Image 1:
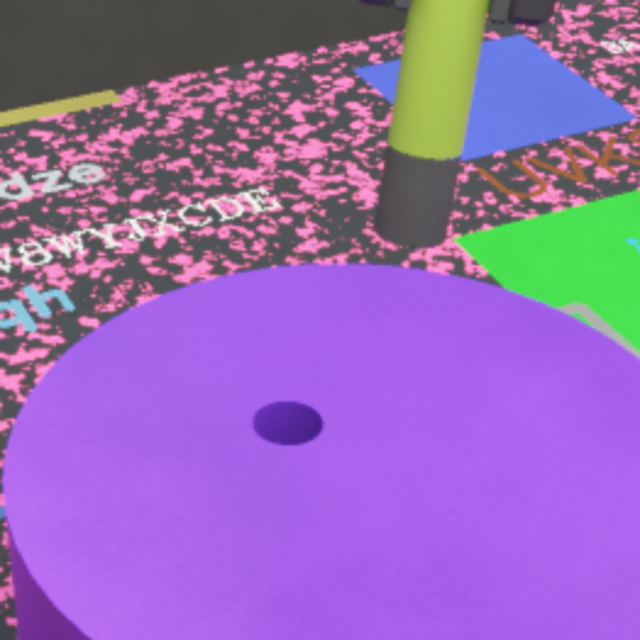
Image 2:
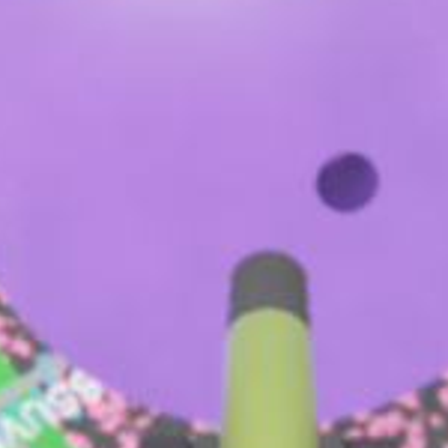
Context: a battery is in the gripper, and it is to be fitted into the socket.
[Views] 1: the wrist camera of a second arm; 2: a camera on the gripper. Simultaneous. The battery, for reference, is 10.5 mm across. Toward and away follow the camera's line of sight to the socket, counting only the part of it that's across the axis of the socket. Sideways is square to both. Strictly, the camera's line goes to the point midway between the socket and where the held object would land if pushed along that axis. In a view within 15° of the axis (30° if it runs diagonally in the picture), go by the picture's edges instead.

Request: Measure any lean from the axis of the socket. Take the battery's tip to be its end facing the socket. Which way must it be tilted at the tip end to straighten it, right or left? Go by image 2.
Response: left
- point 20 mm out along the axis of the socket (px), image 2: [369, 223]
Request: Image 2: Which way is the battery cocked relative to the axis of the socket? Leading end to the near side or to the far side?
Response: near side
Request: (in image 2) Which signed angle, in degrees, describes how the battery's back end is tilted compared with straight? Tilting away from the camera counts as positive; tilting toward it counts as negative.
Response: +9°
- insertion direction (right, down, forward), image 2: [-0.09, -0.27, 0.96]
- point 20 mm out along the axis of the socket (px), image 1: [291, 316]
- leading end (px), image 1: [409, 236]
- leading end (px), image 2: [268, 281]
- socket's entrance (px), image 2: [347, 182]
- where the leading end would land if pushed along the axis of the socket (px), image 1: [394, 418]
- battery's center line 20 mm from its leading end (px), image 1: [432, 101]
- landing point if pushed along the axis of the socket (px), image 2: [251, 201]
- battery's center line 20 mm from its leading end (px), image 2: [268, 379]
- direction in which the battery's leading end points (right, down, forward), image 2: [0.00, -0.45, 0.89]
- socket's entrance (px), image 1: [287, 422]
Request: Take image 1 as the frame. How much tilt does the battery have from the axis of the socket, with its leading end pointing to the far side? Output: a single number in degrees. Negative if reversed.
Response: -11
